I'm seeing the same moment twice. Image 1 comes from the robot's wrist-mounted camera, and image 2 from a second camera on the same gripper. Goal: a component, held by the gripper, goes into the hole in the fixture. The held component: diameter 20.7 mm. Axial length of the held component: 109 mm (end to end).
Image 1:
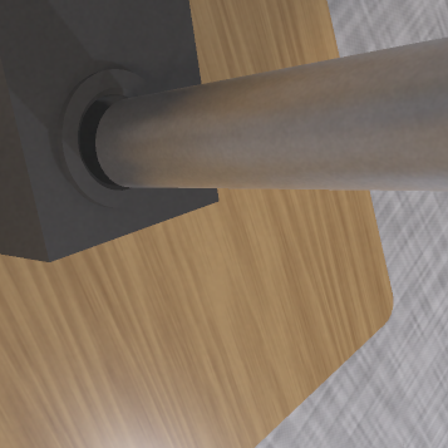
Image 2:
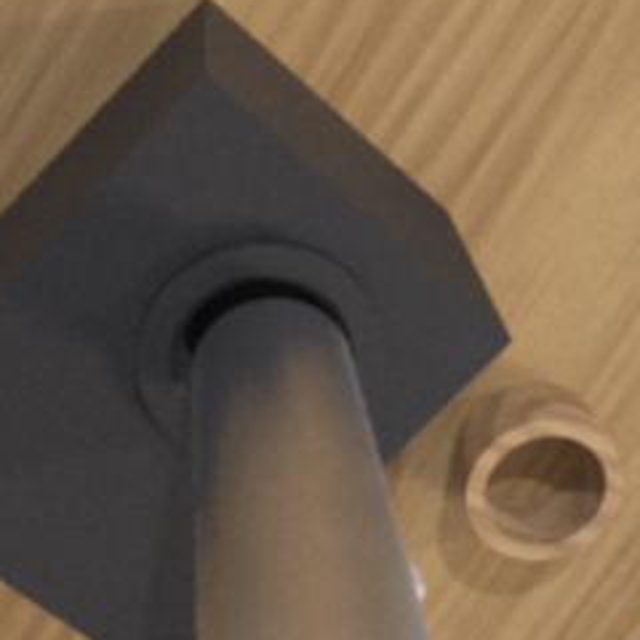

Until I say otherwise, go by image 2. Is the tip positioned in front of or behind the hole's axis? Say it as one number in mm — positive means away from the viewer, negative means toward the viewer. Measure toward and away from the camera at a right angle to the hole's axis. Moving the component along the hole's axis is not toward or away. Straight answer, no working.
-1

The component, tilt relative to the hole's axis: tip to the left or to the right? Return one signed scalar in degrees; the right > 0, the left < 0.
-1

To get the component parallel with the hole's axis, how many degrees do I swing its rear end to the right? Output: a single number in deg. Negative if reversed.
-1

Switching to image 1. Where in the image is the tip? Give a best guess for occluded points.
(126, 144)

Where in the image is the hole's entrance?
(119, 139)

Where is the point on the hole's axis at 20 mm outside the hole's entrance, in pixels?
(173, 131)

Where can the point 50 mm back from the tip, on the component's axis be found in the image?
(298, 129)

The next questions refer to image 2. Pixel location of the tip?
(271, 364)

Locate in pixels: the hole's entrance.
(262, 358)

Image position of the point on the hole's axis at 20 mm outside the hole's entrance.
(268, 438)

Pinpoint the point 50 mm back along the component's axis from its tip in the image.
(307, 609)

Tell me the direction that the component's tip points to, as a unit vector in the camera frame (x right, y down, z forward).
[-0.15, -0.29, 0.95]

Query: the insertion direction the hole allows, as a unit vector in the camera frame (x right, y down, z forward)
[-0.13, -0.30, 0.94]

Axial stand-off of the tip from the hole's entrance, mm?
3 mm

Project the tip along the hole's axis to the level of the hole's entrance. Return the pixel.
(270, 354)

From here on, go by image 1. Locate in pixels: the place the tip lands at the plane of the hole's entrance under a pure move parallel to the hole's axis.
(119, 144)

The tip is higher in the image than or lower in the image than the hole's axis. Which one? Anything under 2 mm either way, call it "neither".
neither

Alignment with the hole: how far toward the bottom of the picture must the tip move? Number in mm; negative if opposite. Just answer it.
-1

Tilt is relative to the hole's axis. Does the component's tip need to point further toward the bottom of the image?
Yes

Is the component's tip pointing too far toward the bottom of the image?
No
